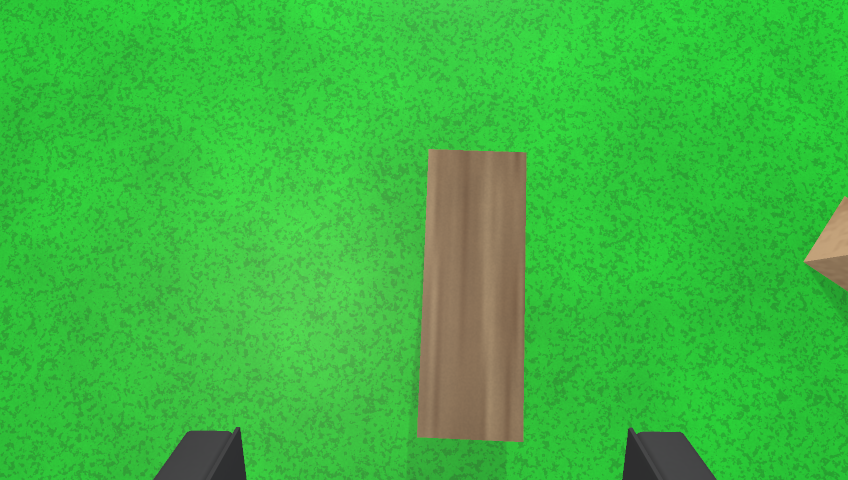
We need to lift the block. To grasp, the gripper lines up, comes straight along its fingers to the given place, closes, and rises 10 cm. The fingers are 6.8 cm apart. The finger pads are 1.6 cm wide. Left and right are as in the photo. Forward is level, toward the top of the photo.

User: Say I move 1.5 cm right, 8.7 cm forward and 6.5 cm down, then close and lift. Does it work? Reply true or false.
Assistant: false

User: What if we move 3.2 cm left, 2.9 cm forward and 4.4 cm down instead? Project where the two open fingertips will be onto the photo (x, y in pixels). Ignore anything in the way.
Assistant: [193, 307] and [440, 307]

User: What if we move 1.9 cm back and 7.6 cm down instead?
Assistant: [326, 462] and [540, 463]
